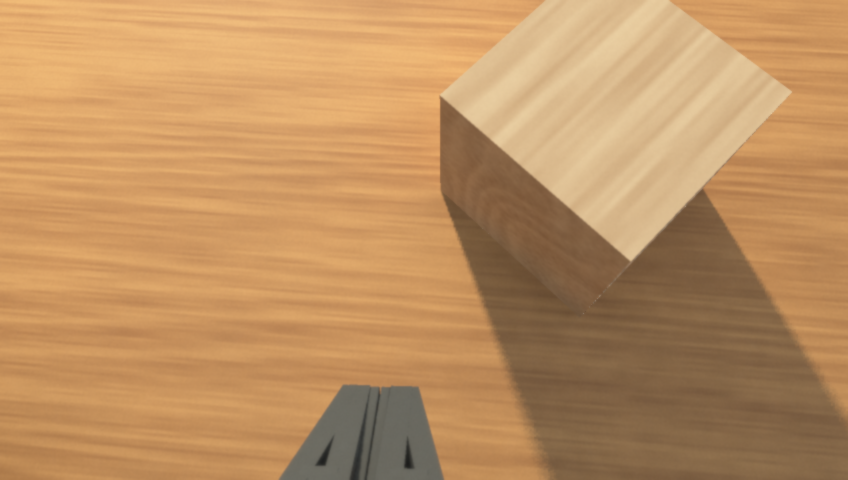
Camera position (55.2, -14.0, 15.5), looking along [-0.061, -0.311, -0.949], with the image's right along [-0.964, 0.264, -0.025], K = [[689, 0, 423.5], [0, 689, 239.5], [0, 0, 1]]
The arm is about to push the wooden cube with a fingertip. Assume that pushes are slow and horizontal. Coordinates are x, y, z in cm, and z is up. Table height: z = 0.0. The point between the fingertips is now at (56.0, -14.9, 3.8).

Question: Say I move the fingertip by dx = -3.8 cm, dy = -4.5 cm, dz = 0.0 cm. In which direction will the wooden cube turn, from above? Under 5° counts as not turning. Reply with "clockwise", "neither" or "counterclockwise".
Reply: clockwise

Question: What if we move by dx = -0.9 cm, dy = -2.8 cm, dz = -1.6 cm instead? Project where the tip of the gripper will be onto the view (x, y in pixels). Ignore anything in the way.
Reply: (396, 280)

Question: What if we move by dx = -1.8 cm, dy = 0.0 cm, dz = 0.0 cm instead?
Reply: (486, 398)
